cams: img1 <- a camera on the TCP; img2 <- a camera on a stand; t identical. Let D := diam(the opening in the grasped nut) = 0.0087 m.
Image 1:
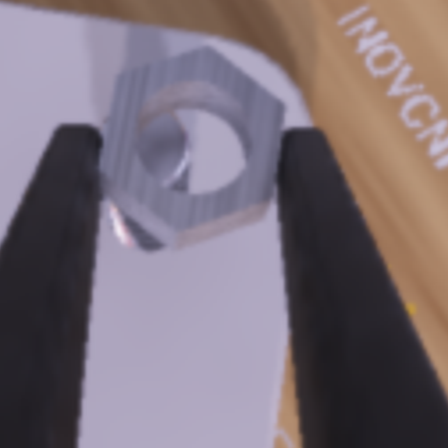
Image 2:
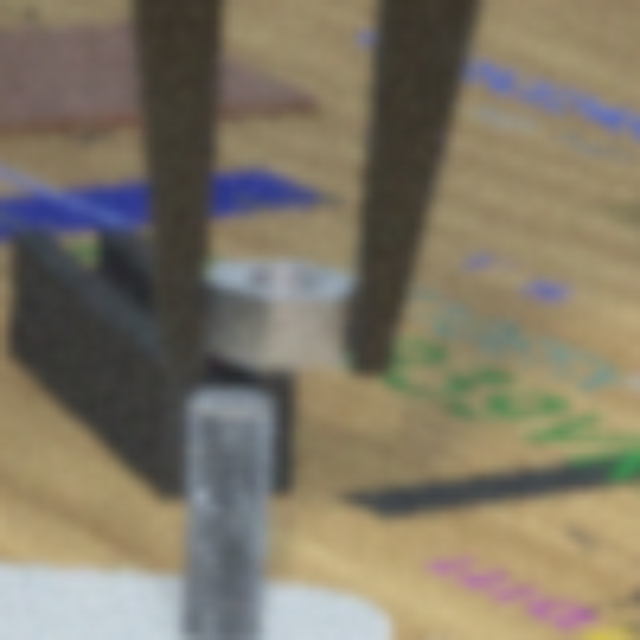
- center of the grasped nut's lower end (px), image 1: (188, 161)
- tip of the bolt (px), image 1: (142, 145)
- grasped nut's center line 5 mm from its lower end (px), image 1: (192, 143)
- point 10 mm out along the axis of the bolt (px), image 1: (138, 106)
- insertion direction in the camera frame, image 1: [-0.12, 0.43, 0.90]
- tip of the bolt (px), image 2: (231, 399)
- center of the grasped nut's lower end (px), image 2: (275, 350)
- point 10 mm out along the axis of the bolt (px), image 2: (235, 294)
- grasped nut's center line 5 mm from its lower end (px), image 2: (280, 298)
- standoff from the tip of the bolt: 6 mm
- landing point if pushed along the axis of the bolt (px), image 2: (273, 409)
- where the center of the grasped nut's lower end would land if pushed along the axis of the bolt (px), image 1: (188, 180)
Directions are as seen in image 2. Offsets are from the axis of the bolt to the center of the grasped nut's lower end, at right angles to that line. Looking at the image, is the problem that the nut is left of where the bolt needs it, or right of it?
It's right of it.
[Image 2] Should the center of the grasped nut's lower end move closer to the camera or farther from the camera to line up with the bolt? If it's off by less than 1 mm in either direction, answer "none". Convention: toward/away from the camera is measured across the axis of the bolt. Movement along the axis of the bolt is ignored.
farther
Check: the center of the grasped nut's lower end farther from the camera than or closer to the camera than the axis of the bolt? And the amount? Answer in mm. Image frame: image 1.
3 mm closer
